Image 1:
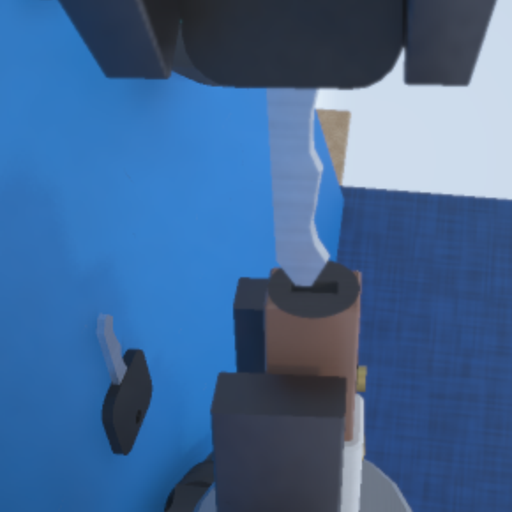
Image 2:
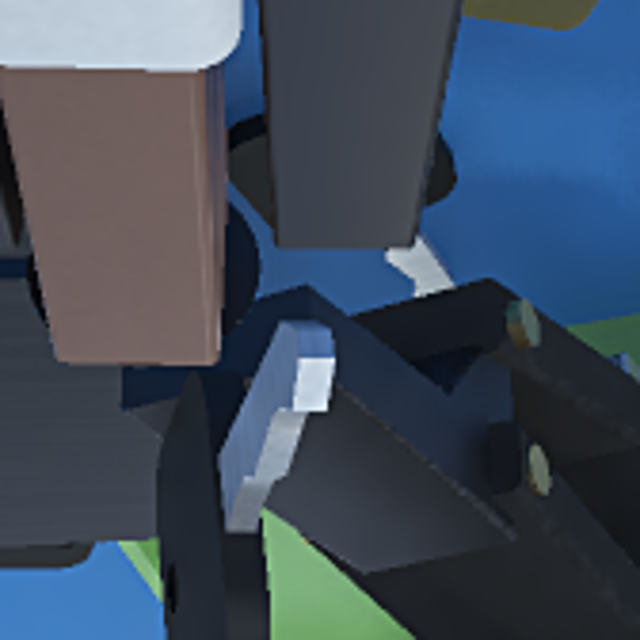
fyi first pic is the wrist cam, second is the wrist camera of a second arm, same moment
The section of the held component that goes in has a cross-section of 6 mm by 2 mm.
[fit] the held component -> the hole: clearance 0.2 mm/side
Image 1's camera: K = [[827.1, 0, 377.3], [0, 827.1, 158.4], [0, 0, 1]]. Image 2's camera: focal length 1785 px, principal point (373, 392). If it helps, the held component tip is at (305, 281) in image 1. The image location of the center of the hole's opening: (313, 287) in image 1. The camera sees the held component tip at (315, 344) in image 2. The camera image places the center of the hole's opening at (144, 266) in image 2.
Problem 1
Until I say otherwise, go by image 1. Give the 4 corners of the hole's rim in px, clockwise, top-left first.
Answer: (290, 280), (338, 282), (337, 294), (288, 291)

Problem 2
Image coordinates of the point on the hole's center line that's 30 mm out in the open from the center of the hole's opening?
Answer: (317, 78)

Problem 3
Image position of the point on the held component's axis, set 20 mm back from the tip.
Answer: (297, 115)

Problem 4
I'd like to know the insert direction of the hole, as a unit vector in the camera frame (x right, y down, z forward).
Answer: [-0.05, 0.86, 0.51]

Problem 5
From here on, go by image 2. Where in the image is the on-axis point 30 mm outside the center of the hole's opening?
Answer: (173, 517)

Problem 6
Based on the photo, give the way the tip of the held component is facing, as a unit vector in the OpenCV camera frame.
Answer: [0.25, -0.42, -0.87]

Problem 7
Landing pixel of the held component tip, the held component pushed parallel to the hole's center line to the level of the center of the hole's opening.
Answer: (318, 262)

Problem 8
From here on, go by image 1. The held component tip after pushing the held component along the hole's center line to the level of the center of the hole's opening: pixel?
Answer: (304, 335)

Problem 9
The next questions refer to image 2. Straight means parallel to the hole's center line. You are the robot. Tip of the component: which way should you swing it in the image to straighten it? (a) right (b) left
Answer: b

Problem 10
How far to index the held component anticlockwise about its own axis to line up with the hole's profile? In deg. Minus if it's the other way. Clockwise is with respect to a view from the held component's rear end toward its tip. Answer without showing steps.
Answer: 8

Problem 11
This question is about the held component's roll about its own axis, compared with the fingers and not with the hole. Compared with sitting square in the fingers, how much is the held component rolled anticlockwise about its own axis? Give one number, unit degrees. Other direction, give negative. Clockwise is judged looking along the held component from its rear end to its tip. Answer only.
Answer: -7

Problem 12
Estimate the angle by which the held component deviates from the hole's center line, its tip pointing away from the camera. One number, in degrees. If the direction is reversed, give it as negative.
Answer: -5

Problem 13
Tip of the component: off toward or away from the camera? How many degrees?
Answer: Toward, 5°

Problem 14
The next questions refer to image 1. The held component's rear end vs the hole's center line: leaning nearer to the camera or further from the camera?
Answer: Further

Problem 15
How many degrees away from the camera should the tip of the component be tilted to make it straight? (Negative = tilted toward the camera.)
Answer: 12°
